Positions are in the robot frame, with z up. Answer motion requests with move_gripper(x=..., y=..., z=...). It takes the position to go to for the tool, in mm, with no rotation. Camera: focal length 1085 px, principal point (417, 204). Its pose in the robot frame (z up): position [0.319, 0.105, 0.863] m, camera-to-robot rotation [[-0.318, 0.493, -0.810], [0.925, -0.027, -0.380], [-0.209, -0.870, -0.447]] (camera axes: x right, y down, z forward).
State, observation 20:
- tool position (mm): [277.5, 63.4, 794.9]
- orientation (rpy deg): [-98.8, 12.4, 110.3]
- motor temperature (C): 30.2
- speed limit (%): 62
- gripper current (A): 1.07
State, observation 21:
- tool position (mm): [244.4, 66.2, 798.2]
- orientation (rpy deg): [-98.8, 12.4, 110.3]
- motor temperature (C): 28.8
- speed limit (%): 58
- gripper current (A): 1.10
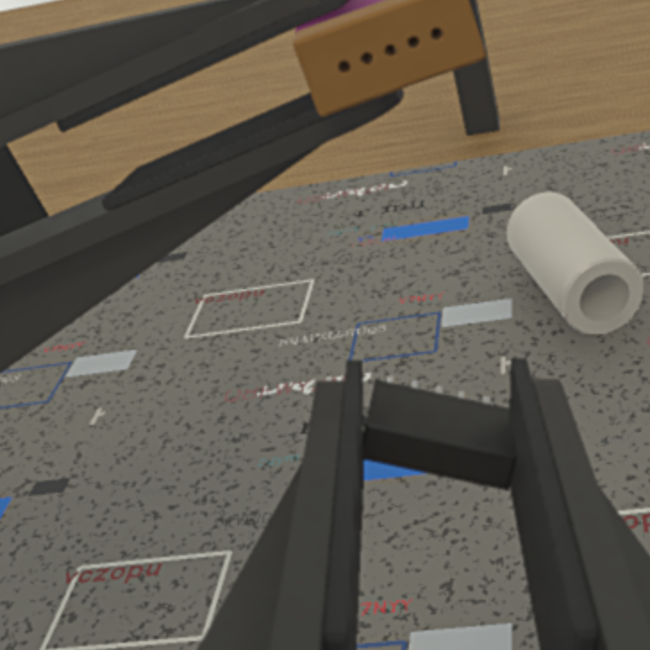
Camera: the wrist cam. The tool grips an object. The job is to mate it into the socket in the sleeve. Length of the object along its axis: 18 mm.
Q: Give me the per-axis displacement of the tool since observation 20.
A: [-33.1, 2.8, 3.3]
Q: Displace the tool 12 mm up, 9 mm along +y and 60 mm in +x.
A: move_gripper(x=304.4, y=75.2, z=810.2)
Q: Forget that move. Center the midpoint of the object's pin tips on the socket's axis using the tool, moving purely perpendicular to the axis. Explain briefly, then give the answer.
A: Now at [244.4, 66.2, 798.2]
Move by [-6.3, 0.9, 34.0]
x: 244.4 - 6.3 = 238.1
y: 66.2 + 0.9 = 67.1
z: 798.2 + 34.0 = 832.2
Answer: move_gripper(x=238.1, y=67.1, z=832.2)
